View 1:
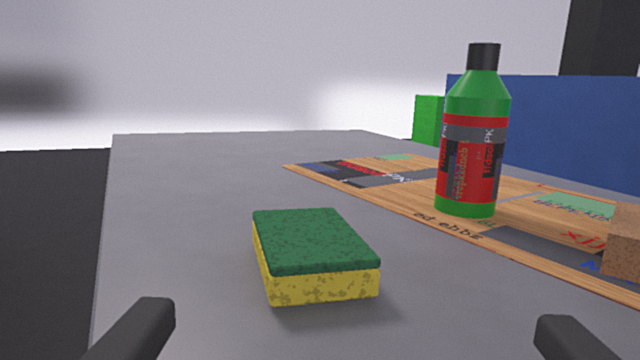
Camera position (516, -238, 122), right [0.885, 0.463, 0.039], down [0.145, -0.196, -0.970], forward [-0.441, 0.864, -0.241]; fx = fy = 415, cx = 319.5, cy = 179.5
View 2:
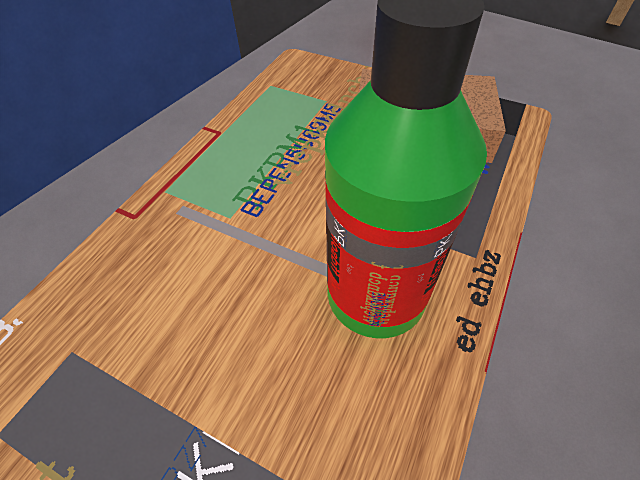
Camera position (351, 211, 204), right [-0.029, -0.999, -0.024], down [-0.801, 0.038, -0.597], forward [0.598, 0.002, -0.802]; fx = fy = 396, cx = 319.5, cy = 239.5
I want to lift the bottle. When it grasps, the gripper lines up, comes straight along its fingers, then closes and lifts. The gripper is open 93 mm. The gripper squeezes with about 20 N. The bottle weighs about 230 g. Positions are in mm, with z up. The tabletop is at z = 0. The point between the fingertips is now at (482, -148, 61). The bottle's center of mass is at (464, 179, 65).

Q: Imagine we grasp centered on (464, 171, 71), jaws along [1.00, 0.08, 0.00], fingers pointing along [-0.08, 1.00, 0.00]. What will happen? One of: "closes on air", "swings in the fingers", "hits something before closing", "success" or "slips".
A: success
